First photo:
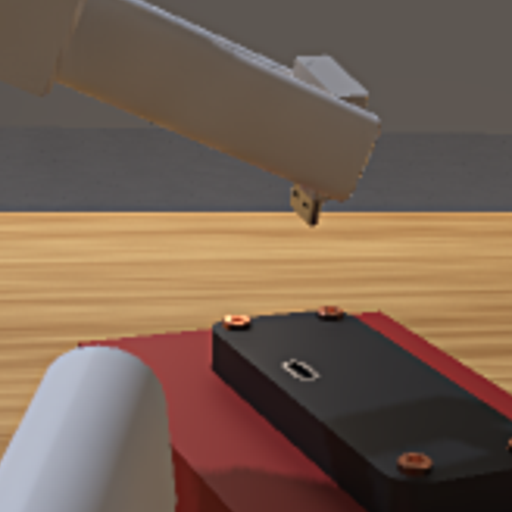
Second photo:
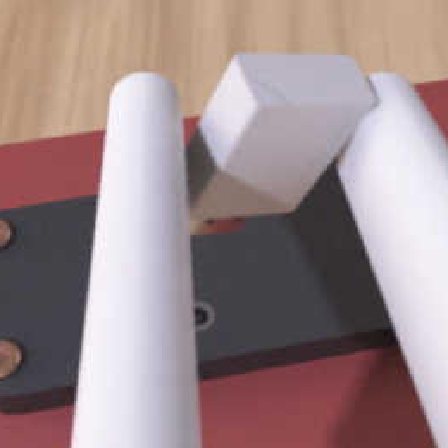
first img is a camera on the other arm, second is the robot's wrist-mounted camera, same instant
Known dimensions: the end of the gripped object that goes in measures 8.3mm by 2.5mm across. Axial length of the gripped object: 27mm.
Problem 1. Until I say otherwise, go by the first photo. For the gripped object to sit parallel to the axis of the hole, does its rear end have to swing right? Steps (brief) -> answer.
Tip at (303, 214)
20 mm back along its center line: (324, 114)
If it were straight, that would be at (307, 102)
The difference has a component of 17.1 px right
At about 5.79 px/mm, that's 17.1 / 5.79 = 3.0 mm
Its rear end leans asin(3.0 / 20) = 9° that way, so its tip points left
Answer: no
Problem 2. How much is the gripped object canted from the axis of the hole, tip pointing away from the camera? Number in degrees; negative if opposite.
16
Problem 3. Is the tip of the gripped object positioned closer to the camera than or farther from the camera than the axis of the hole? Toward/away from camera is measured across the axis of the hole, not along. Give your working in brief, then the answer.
The first photo: tip at (303, 214), hole at (300, 370)
The second photo: tip at (211, 226), hole at (181, 319)
Let g be the gap along the axis, d the offset away from the first photo's camera, and s the offset to the right in the first photo
s ≈ -0.3 mm
In the first photo it looks 28.1 mm out along the axis: 0.94 g + 0.34 d = 28.1
In the second photo it looks 3.0 mm across the axis (right is positive): -0.98 d + 0.18 s = 3.0
Solving: g = 31.0 mm, d = -3.1 mm
Answer: closer
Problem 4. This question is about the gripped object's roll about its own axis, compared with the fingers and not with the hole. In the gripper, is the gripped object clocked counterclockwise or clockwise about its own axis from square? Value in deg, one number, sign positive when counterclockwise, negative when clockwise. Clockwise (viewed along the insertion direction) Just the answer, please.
17
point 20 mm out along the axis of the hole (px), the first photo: (303, 269)
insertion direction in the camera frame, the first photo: [-0.06, 0.92, 0.38]
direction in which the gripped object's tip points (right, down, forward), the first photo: [-0.22, 0.77, 0.60]
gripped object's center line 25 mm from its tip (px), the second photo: (297, 93)
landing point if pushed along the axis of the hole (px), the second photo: (200, 326)
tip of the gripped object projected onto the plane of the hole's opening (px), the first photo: (298, 376)
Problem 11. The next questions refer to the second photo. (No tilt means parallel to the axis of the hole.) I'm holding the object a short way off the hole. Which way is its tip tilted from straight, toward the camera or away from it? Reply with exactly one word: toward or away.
toward
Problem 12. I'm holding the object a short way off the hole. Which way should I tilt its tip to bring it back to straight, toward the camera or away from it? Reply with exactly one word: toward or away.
away
